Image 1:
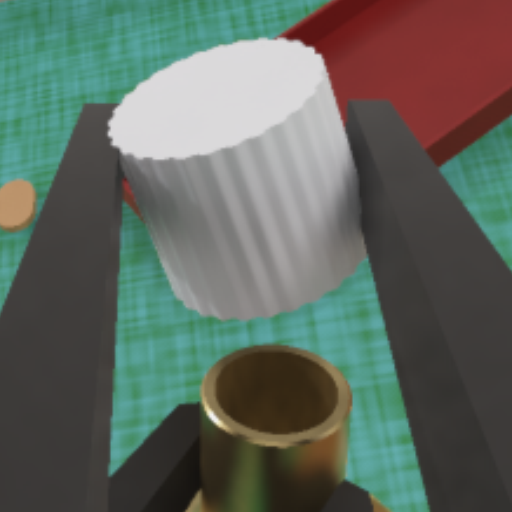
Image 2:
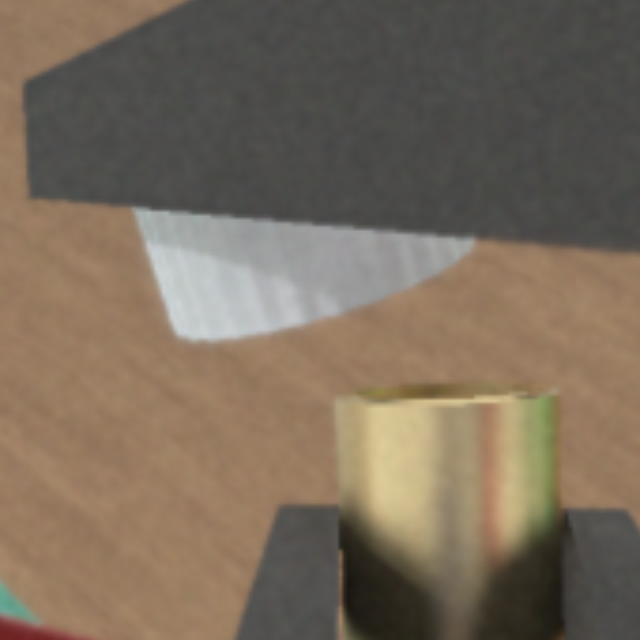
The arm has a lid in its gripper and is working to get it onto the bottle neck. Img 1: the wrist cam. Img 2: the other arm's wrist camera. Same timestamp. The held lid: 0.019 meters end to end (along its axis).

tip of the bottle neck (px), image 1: (276, 390)
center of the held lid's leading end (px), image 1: (269, 250)
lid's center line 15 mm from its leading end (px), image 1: (226, 130)
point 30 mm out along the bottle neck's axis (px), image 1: (288, 113)
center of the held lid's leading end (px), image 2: (323, 283)
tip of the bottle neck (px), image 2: (446, 390)
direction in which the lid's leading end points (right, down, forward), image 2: [0.28, 0.91, 0.31]
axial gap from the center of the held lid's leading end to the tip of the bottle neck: 7 mm
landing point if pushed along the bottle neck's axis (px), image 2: (326, 382)
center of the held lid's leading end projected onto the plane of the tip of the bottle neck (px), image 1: (267, 303)
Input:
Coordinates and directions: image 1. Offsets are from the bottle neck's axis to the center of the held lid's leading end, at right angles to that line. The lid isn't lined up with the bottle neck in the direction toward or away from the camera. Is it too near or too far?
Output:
Too far
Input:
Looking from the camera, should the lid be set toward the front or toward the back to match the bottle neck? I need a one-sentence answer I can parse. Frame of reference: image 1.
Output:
It should be set toward the front.
